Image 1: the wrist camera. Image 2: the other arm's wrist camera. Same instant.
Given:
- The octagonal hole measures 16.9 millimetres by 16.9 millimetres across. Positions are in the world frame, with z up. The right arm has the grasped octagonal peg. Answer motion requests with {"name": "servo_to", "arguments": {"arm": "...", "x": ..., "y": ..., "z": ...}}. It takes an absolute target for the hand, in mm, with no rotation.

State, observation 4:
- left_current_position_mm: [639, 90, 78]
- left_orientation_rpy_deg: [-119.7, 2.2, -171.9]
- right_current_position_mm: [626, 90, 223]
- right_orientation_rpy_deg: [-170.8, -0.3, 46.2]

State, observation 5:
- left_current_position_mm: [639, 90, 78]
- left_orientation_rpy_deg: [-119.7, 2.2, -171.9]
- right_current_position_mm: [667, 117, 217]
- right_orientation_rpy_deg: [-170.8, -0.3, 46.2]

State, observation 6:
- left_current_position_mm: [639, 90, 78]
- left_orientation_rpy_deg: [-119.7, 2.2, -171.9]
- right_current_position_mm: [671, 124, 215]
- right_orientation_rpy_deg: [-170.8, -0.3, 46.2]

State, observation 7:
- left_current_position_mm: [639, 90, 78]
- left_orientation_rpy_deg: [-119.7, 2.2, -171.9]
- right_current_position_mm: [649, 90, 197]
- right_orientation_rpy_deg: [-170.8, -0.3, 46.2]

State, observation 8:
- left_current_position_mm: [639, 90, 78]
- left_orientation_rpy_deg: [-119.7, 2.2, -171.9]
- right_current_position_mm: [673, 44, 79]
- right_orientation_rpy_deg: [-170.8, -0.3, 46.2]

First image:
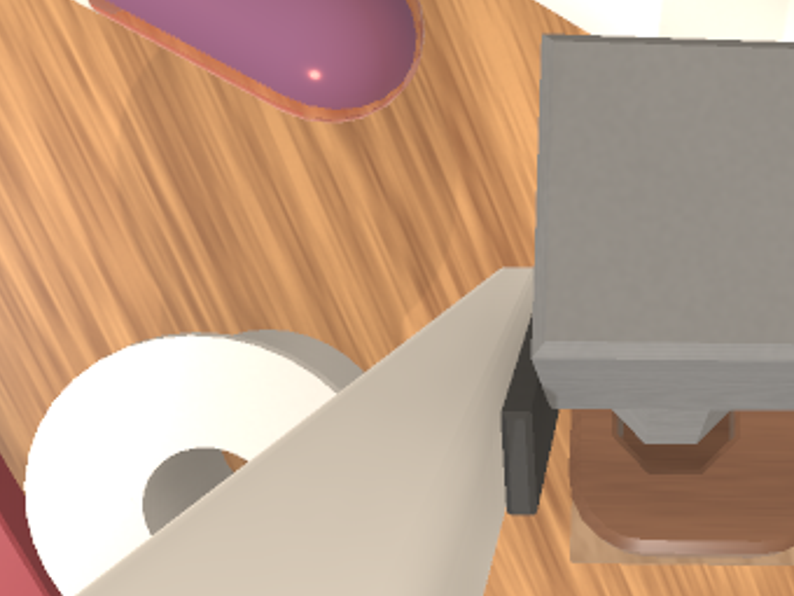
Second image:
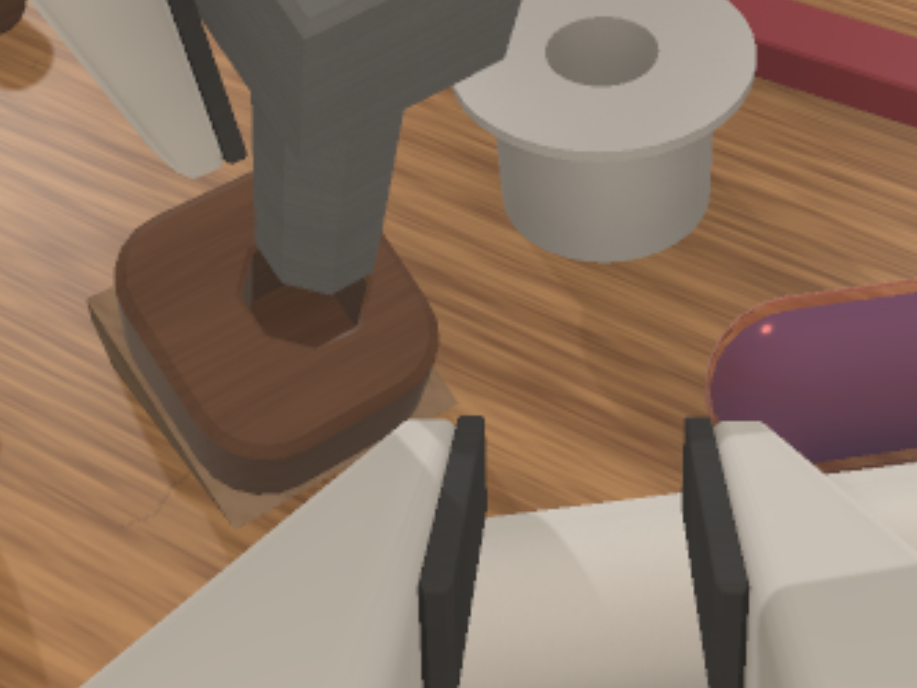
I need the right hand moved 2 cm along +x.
{"name": "servo_to", "arguments": {"arm": "right", "x": 693, "y": 44, "z": 79}}

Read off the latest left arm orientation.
[-119.7, 2.2, -171.9]
